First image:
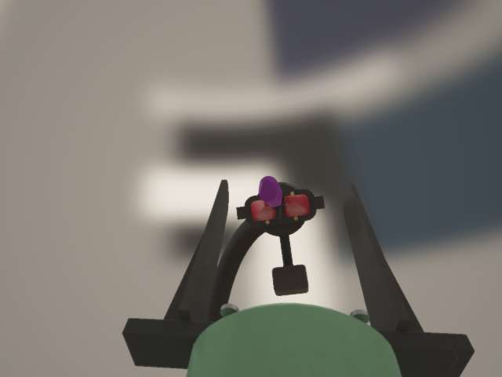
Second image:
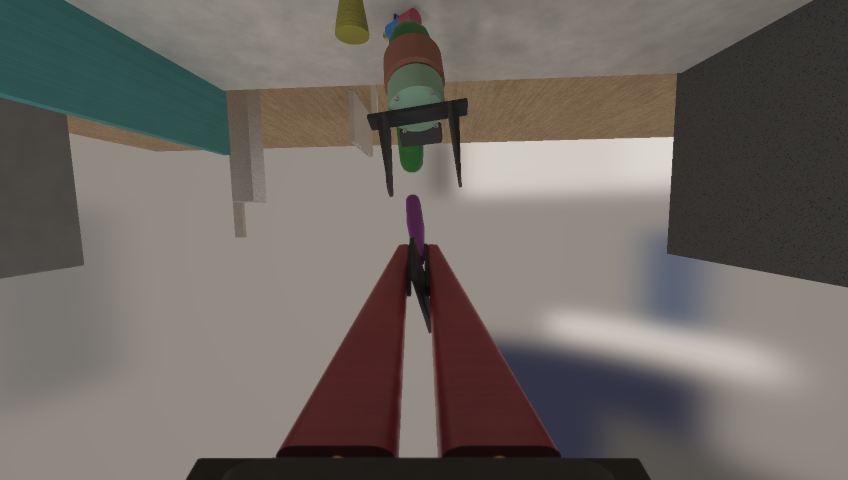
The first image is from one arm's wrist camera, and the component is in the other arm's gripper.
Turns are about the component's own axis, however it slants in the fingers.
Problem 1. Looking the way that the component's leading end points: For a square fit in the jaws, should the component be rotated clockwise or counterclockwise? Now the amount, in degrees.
Clockwise, 15°
